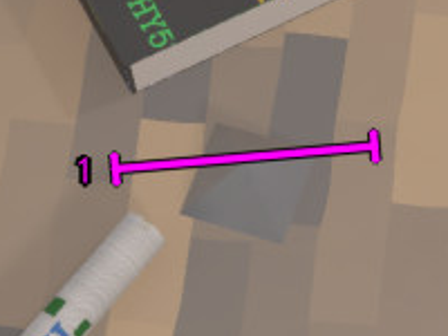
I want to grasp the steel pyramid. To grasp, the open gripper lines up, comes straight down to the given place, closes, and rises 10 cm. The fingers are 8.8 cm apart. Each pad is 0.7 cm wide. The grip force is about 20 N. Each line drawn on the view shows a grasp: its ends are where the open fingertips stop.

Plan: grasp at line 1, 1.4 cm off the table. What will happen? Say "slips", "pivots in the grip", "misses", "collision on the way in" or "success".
slips
